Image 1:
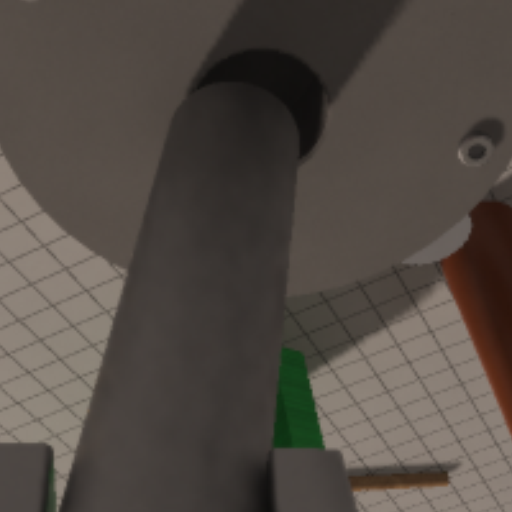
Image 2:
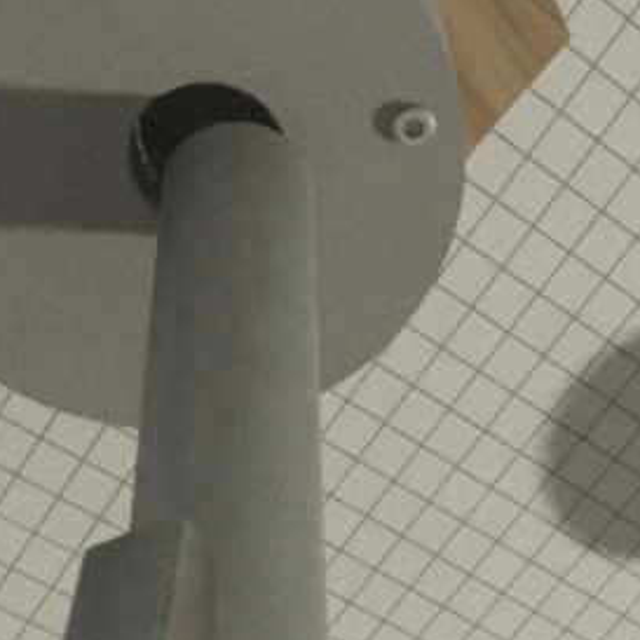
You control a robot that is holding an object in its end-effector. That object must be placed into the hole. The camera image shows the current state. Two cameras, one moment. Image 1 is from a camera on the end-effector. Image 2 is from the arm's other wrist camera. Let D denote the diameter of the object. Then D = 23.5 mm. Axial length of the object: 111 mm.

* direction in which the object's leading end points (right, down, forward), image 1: [0.10, -0.59, 0.80]
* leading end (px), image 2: [237, 188]
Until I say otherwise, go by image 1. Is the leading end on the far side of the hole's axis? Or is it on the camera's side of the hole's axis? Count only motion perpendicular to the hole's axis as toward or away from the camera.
far side
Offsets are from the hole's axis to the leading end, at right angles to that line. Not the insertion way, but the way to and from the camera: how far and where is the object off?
2.8 mm too far from the camera
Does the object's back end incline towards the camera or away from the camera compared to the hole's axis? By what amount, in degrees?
towards, 3.2 deg
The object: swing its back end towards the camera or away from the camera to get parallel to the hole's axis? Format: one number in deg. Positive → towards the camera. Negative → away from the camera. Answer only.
-3.2
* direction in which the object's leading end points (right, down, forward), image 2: [0.00, -0.75, 0.66]
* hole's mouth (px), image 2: [206, 159]
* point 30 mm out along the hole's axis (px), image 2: [195, 254]
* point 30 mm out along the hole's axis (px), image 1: [268, 205]
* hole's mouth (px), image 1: [259, 115]
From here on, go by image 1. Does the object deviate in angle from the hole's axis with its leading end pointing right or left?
right
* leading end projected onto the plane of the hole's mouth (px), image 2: [238, 176]
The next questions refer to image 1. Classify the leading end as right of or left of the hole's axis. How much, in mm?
left, 5.0 mm
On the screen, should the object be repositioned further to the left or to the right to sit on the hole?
It should be repositioned further to the right.
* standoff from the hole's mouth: 4.3 mm
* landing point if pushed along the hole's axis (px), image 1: [232, 131]
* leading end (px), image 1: [233, 143]
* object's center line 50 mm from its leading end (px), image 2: [230, 406]
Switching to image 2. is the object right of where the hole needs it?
yes
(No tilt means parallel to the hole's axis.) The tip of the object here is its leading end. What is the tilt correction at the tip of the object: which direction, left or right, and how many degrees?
Right, 1.6°
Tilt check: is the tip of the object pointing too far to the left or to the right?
left
